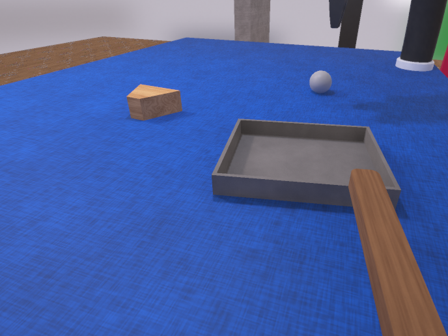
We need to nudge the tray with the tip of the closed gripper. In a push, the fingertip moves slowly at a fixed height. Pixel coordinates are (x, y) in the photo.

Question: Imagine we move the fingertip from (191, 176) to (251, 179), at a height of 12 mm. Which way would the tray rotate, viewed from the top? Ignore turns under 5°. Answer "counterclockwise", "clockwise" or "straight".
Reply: counterclockwise
